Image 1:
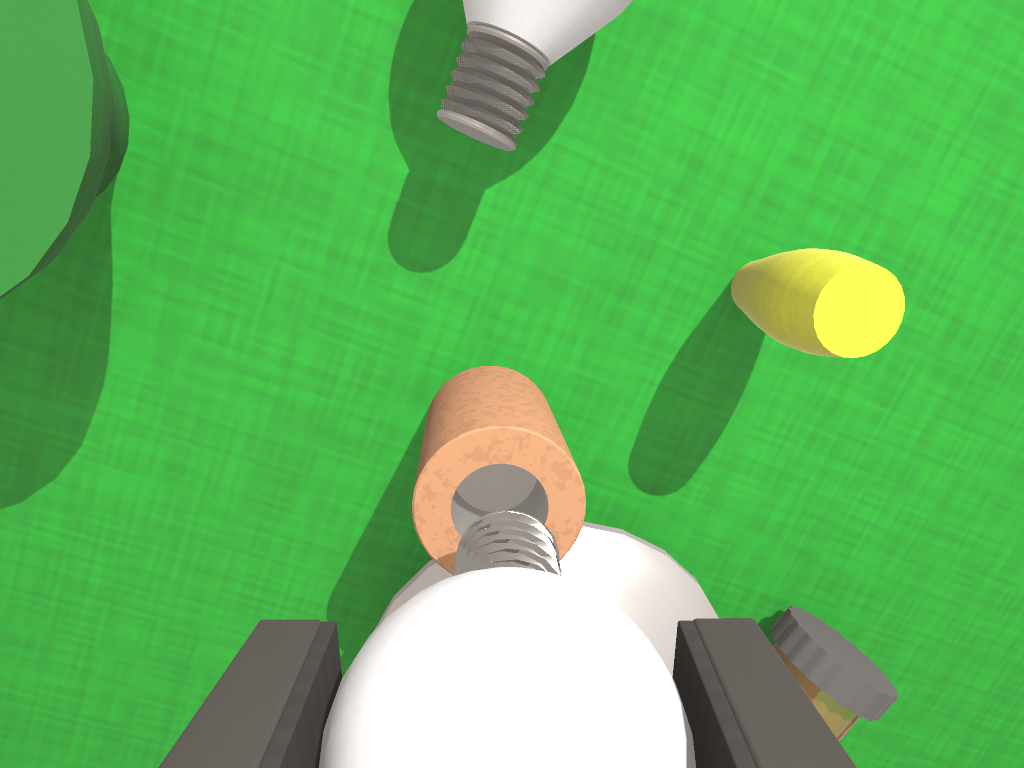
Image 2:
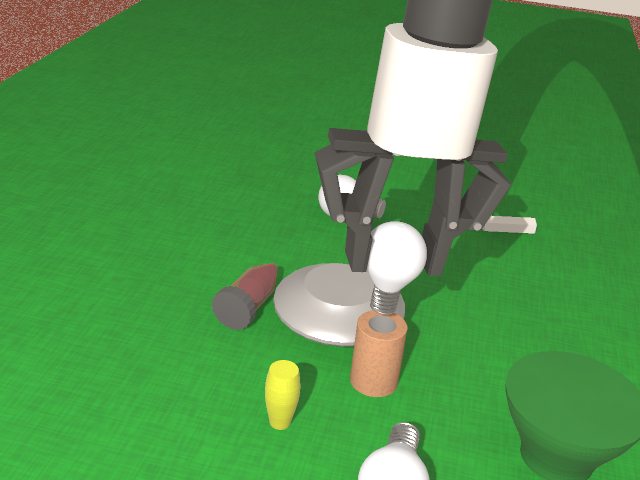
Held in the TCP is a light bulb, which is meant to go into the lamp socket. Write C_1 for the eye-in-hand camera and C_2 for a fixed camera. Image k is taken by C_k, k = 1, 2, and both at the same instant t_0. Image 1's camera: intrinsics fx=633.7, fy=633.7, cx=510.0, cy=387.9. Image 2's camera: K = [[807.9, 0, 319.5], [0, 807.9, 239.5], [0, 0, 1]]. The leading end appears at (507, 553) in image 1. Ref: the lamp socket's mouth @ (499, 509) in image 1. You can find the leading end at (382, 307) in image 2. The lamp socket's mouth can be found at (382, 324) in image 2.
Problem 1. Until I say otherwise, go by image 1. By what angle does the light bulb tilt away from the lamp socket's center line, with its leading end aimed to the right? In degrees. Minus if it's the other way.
4

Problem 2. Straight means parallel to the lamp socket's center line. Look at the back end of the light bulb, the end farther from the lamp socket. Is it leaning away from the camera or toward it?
Away

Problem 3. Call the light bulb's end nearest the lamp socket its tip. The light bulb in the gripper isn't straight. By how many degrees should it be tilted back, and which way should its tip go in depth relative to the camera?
2°, tip away from the camera

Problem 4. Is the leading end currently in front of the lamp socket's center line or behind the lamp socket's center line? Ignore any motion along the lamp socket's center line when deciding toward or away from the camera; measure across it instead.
behind

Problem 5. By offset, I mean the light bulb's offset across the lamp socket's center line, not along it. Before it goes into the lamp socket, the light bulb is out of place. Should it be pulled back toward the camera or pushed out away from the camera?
Pulled back
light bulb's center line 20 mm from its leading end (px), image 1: (507, 634)
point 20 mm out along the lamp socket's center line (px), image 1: (507, 568)
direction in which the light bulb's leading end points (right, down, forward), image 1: [-0.01, -0.30, 0.95]
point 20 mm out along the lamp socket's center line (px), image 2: (386, 298)
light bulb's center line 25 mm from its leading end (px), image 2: (390, 273)
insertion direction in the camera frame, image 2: [-0.08, 0.85, 0.52]
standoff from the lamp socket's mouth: 1.12 cm
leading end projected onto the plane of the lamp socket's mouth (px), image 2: (380, 322)
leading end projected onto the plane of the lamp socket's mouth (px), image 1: (503, 521)

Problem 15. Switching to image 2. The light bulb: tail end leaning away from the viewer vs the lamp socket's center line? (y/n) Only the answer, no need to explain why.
yes

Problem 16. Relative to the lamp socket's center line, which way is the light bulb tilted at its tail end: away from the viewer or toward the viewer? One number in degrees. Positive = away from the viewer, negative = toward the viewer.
3
